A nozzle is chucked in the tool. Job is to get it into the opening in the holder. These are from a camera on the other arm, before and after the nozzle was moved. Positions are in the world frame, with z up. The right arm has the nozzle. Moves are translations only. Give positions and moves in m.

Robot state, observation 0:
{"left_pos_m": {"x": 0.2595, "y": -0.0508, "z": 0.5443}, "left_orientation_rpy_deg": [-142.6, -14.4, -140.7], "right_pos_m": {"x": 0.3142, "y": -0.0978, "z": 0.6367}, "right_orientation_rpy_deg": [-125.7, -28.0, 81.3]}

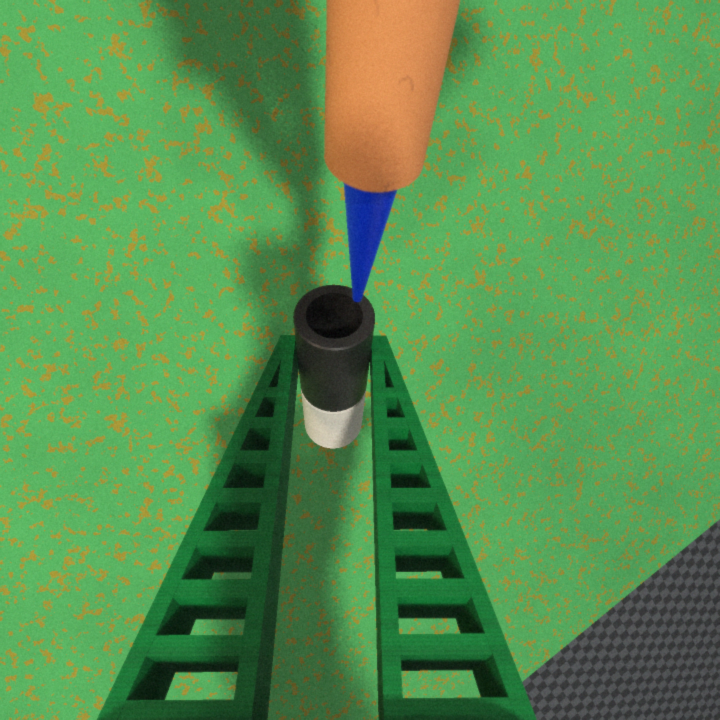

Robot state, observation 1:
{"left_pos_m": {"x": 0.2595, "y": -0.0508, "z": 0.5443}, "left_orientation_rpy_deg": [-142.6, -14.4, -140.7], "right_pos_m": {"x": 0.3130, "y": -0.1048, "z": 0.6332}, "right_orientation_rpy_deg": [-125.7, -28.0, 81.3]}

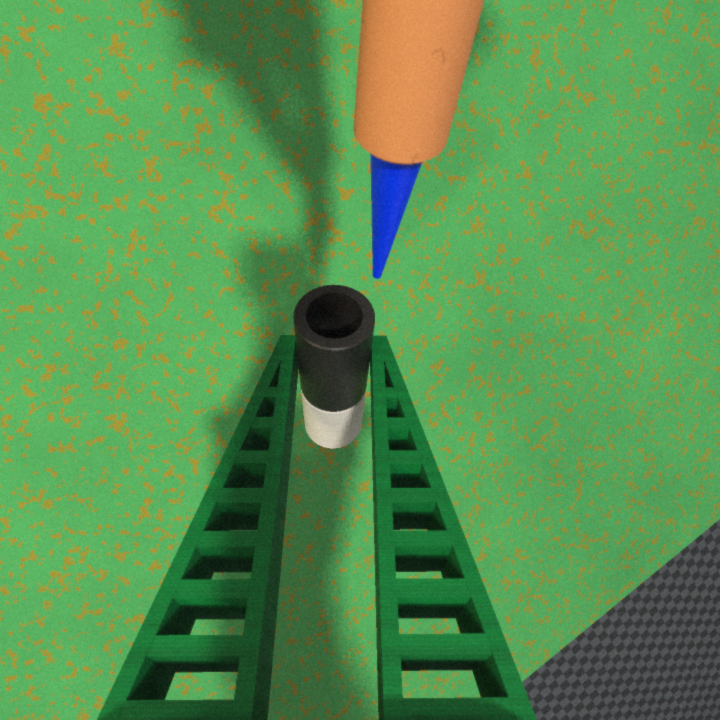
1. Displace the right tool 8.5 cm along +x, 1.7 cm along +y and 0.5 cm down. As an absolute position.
{"x": 0.3980, "y": -0.0878, "z": 0.6282}
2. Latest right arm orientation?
[-125.7, -28.0, 81.3]
